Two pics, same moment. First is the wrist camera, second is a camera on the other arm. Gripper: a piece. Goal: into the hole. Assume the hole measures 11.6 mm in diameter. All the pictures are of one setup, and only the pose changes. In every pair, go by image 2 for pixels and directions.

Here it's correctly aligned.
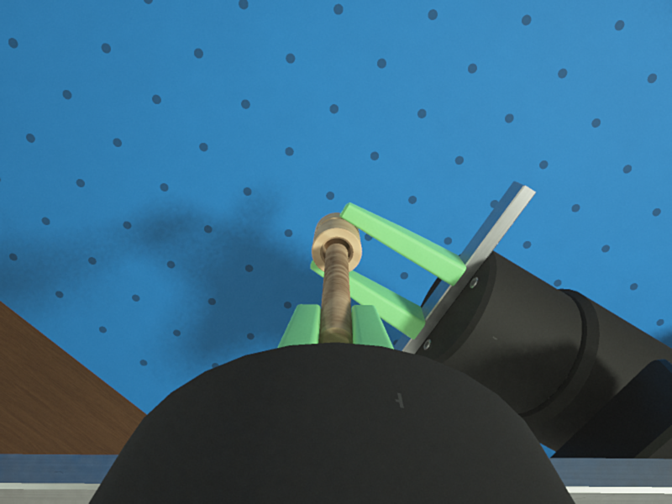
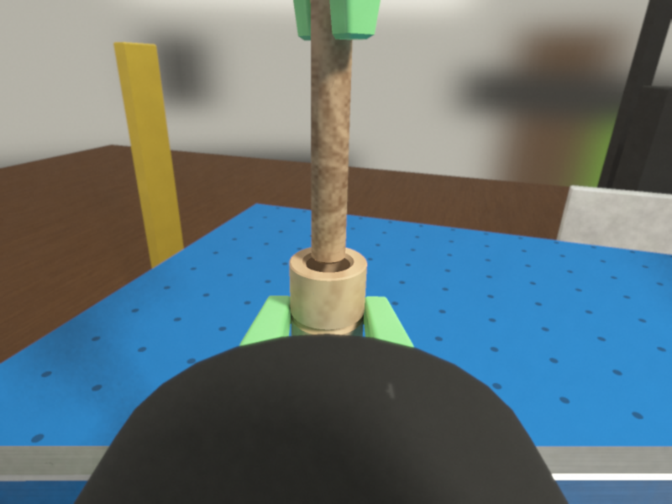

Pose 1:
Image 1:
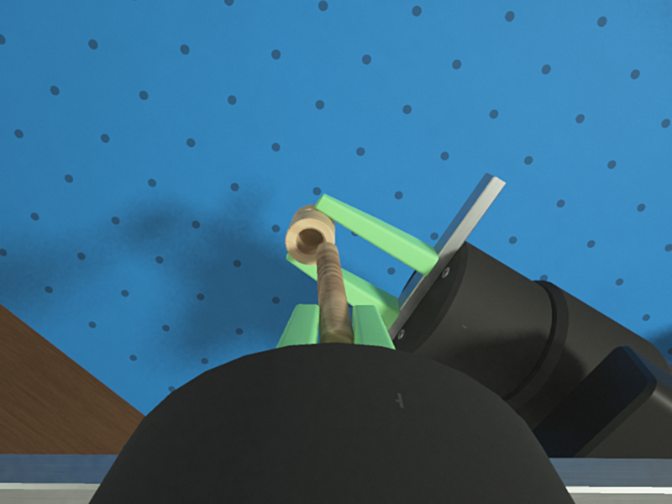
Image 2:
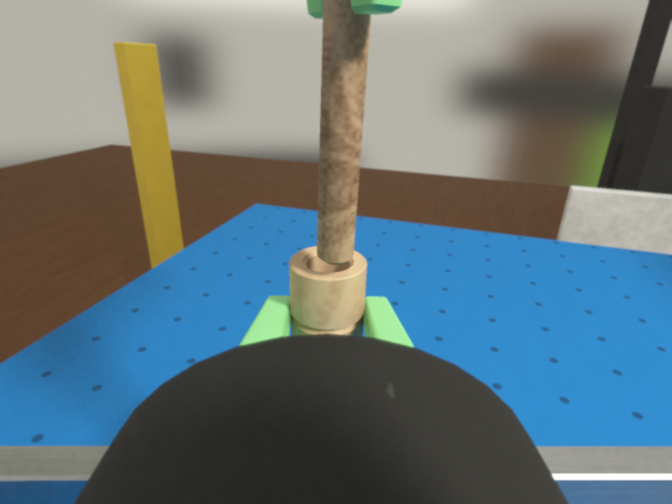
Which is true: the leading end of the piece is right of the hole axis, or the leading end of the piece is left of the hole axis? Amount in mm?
1.6 mm right
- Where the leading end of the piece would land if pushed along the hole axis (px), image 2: (334, 273)

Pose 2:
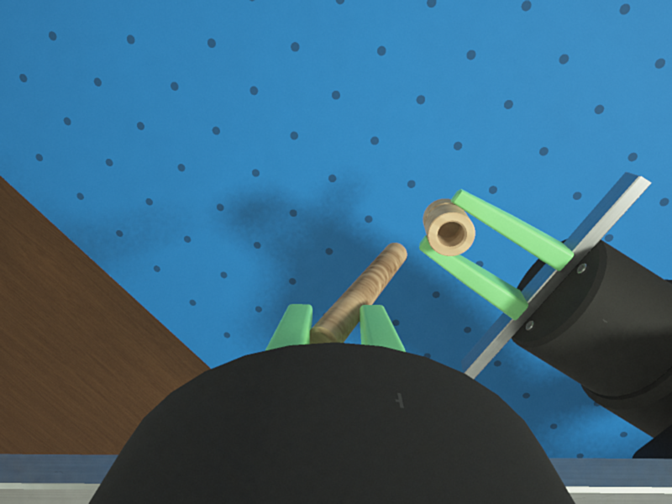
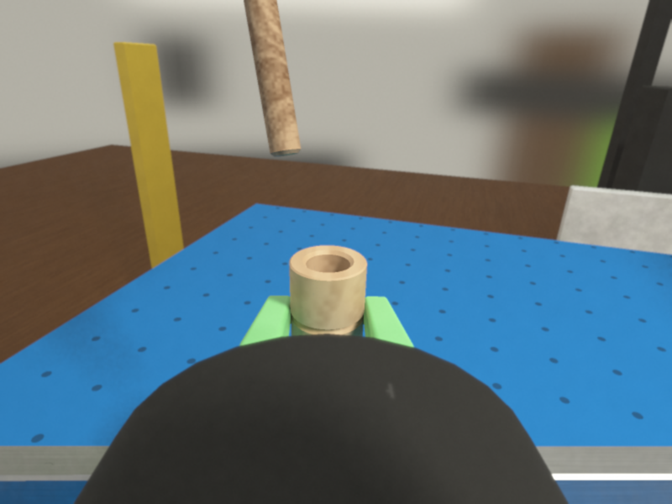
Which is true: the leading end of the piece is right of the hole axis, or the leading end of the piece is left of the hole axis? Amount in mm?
11.1 mm left
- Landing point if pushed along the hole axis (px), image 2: (288, 230)

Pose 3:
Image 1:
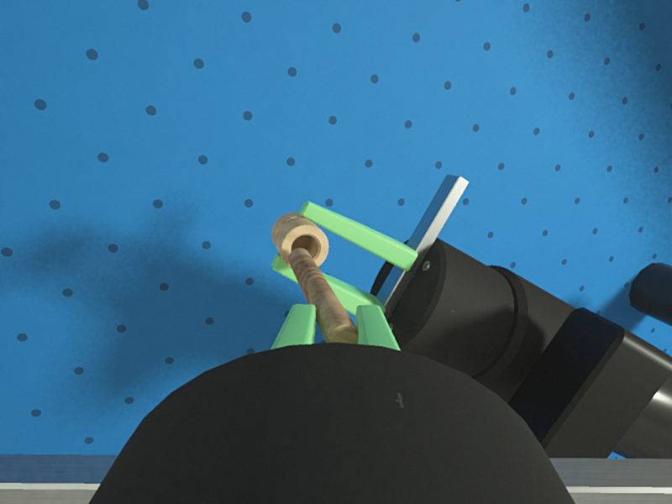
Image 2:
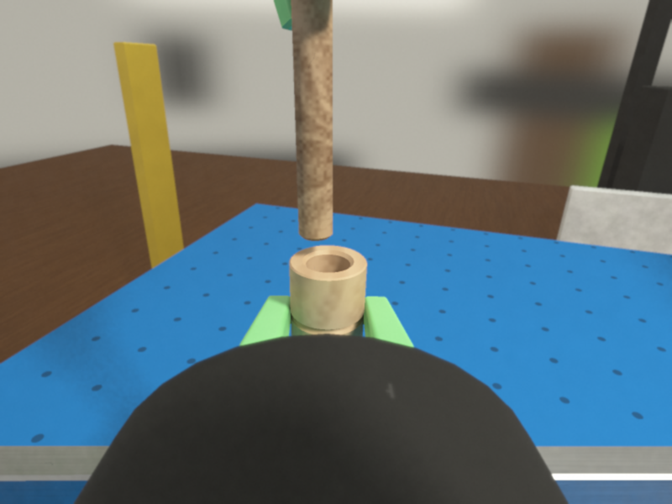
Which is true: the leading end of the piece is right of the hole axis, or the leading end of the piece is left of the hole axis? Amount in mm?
3.3 mm left
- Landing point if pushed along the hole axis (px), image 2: (315, 256)

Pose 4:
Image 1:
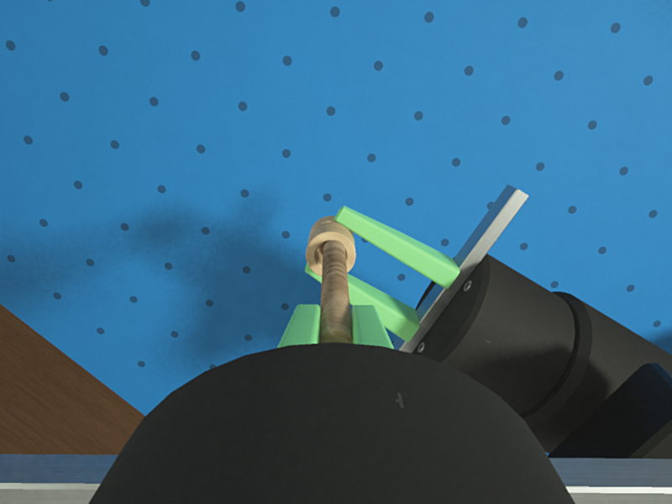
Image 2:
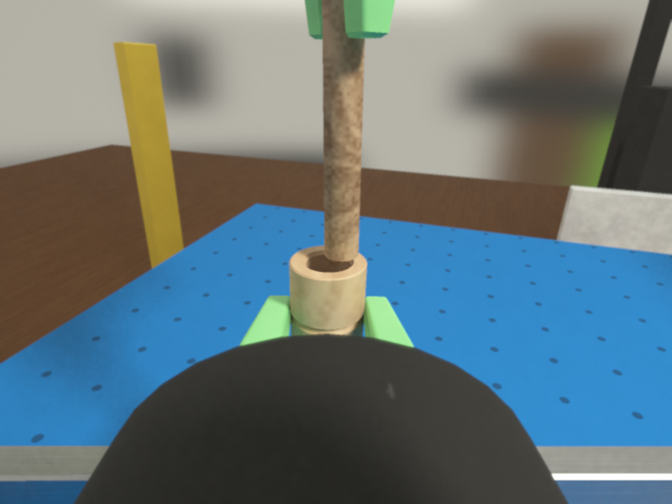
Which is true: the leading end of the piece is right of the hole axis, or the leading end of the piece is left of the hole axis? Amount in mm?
3.4 mm right
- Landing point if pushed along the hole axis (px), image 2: (341, 260)
